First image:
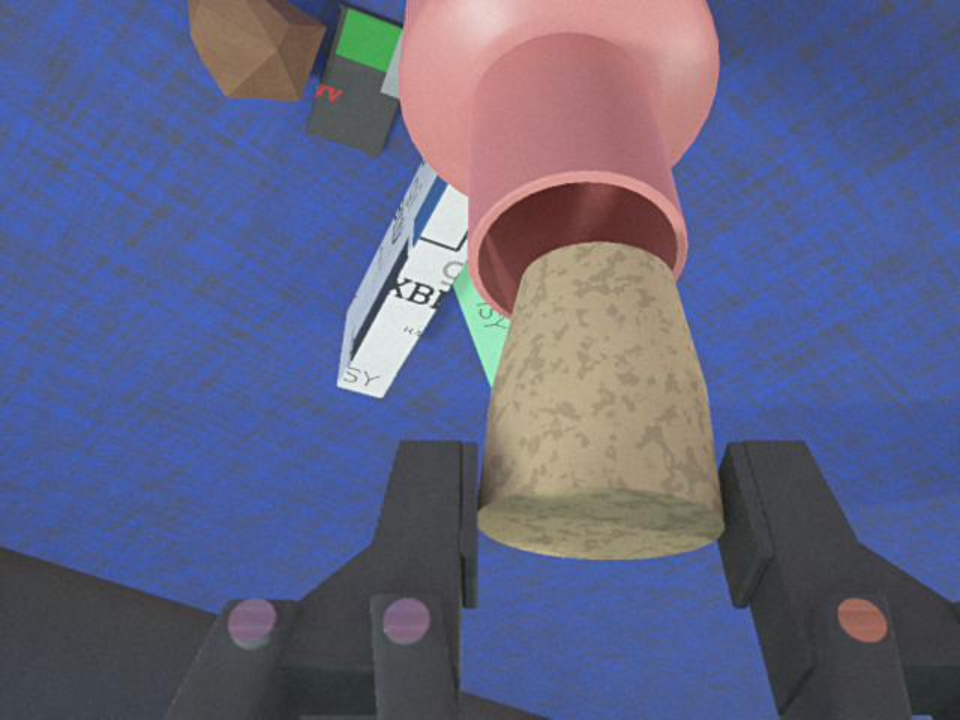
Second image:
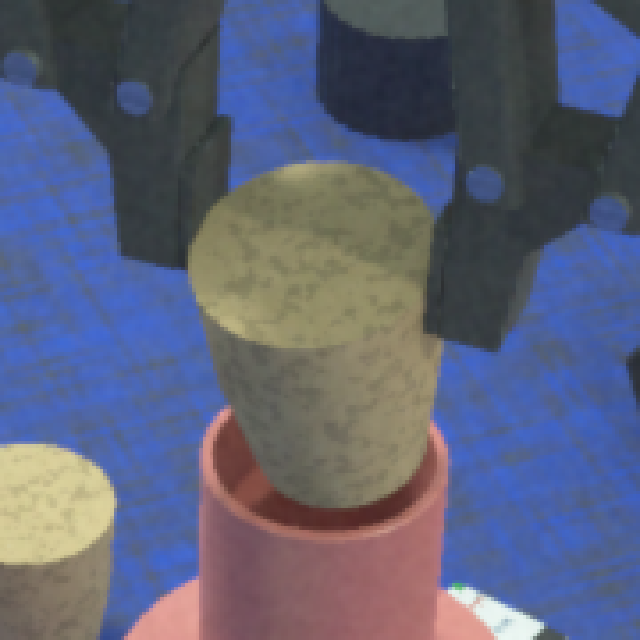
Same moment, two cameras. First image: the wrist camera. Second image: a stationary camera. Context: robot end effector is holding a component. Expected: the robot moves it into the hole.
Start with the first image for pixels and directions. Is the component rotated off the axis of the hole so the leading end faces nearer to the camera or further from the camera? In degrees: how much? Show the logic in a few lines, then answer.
Leading end at (596, 288)
30 mm back along its center line: (597, 481)
If it were straight, that would be at (619, 461)
The difference has a component of 22.8 px further from the camera
At about 4.16 px/mm, that's 22.8 / 4.16 = 5.5 mm
Its back end leans asin(5.5 / 30) = 11° that way, so its leading end points nearer to the camera
Answer: 11 degrees nearer
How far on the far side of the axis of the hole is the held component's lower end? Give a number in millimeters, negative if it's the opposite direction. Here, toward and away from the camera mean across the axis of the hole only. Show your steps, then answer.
The first image: leading end at (596, 288), hole at (576, 262)
The second image: leading end at (341, 441), hole at (324, 455)
Let g be the gap along the axis, d the offset away from the first image's camera, and s the offset to the right in the first image
s ≈ 2.4 mm
In the first image it looks 4.2 mm out along the axis: 0.69 g + 0.72 d - 0.01 s = 4.2
In the second image it looks 1.9 mm out along the axis: 0.75 g - 0.65 d - 0.09 s = 1.9
Solving: g = 4.3 mm, d = 1.7 mm
Answer: 1.7
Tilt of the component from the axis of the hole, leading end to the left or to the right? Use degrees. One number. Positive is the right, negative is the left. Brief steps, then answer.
Leading end at (596, 288)
30 mm back along its center line: (597, 481)
If it were straight, that would be at (619, 461)
The difference has a component of 25.2 px to the left
At about 7.98 px/mm, that's 25.2 / 7.98 = 3.2 mm
Its back end leans asin(3.2 / 30) = 6° that way, so its leading end points to the right
Answer: 6
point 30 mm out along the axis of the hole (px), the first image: (595, 426)
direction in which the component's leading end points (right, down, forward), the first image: [0.07, -0.88, 0.47]
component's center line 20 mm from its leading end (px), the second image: (326, 340)
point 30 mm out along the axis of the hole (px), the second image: (333, 275)
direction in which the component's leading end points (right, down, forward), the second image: [0.14, 0.56, 0.82]
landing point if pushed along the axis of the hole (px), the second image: (340, 466)
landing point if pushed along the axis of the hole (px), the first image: (593, 267)
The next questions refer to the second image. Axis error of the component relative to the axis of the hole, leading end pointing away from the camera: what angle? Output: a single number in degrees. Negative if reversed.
10
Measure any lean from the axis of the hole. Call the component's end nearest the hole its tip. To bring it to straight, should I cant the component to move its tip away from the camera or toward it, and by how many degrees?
Tip toward the camera, 10°
